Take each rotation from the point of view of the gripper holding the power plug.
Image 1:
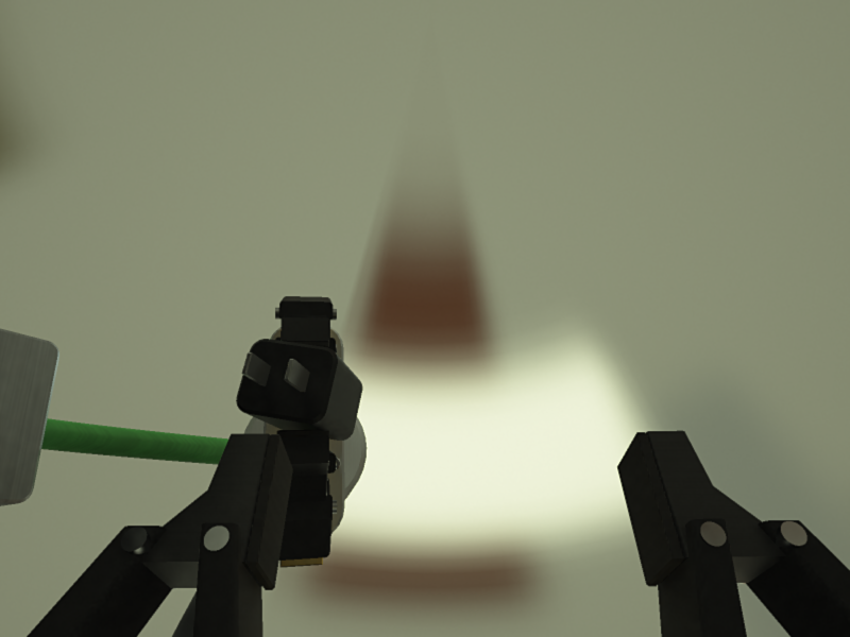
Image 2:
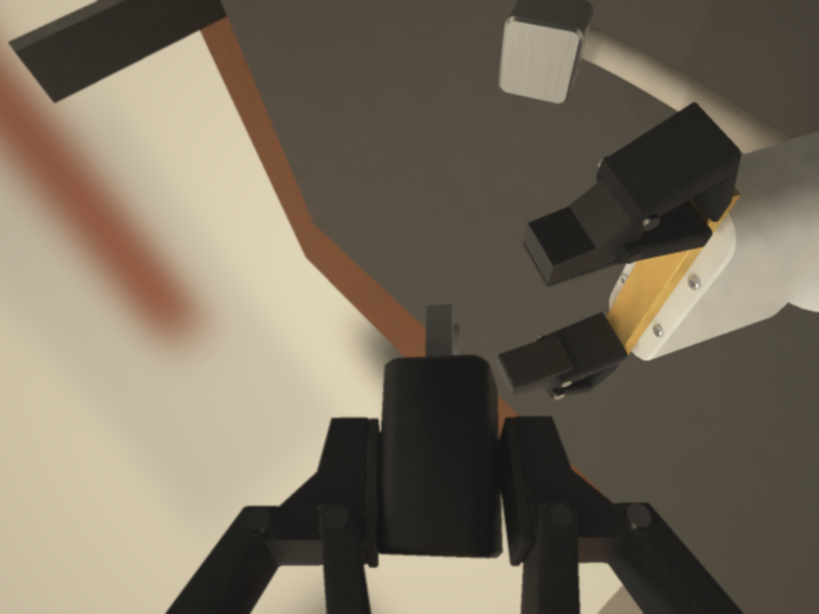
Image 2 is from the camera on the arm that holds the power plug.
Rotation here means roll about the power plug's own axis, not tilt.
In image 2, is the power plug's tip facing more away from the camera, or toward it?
Away
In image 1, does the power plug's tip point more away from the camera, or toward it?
Toward
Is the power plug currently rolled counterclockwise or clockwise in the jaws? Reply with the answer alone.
Counterclockwise
